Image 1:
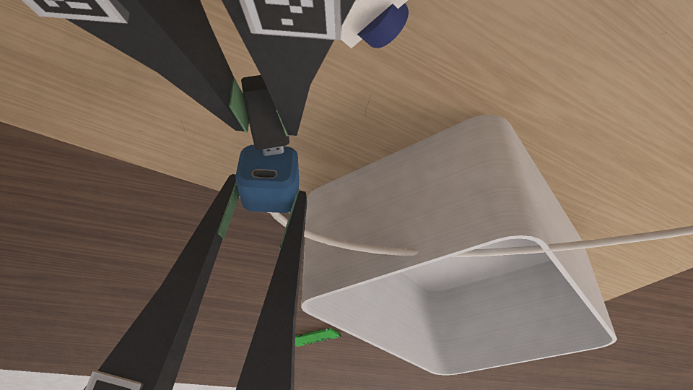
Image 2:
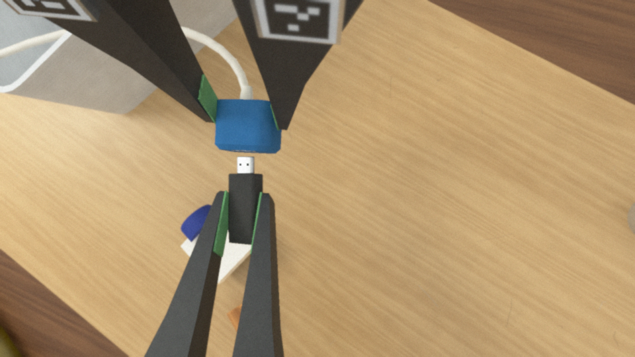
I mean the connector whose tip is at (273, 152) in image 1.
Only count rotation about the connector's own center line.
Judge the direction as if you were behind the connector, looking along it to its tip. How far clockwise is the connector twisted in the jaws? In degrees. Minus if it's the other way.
-16.9
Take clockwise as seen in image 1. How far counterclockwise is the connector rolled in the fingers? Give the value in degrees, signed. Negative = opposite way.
16.9
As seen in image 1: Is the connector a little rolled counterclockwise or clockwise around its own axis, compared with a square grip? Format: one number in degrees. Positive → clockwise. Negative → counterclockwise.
-16.9
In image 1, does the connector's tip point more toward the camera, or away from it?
Away
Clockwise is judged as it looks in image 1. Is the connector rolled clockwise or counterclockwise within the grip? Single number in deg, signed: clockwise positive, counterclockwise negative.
-16.9
